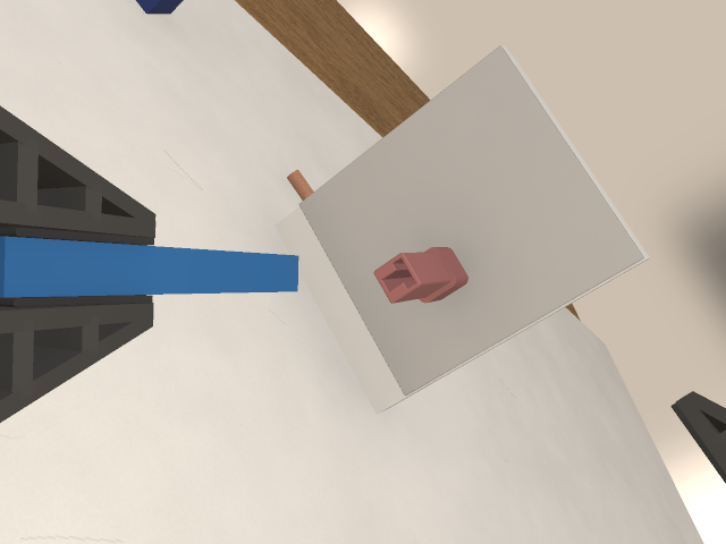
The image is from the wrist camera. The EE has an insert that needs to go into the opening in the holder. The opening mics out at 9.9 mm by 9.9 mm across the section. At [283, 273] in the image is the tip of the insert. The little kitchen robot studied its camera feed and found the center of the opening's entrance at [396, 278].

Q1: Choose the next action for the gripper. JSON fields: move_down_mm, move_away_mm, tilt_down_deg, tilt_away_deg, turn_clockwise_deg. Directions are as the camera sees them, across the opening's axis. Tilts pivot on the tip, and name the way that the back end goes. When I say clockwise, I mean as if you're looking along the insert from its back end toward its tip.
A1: {"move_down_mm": 3.8, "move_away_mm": -0.3, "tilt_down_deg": 3, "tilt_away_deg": -2, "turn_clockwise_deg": -33}
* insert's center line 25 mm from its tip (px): [215, 271]
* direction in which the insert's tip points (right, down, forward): [0.48, 0.01, 0.88]
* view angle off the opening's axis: 24°
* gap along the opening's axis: 68 mm
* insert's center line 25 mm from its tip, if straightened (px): [218, 276]
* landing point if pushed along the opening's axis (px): [394, 267]
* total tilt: 3°
